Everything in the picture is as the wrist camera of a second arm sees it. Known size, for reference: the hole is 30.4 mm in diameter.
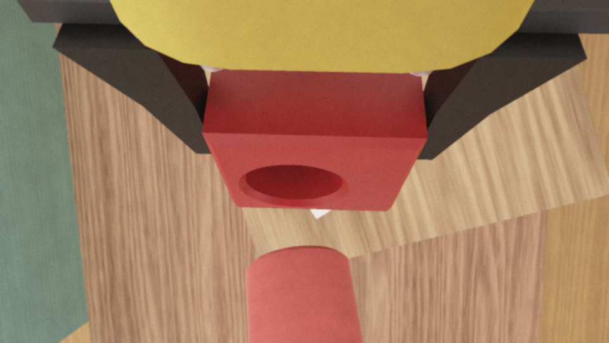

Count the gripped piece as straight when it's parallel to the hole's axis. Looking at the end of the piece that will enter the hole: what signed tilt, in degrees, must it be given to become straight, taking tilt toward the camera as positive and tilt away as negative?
8.5°
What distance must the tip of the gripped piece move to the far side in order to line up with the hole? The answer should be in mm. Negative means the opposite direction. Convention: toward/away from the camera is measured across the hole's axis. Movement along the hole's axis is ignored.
-2
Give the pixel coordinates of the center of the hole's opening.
(293, 188)
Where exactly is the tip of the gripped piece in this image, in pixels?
(297, 264)
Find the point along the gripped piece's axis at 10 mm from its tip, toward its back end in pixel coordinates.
(300, 298)
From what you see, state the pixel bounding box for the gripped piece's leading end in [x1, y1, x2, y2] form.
[250, 245, 343, 280]
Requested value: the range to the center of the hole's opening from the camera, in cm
13.4 cm
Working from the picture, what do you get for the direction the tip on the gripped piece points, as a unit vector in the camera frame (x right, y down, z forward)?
[-0.11, -0.84, 0.53]
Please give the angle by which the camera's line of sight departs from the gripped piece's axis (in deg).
69.7
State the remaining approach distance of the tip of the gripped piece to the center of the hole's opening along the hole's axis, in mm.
23 mm
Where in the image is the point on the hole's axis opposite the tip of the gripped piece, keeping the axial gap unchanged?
(290, 262)
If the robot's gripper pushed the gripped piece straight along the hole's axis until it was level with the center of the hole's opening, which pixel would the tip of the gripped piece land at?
(300, 190)
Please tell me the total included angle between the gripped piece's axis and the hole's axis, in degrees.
11.7
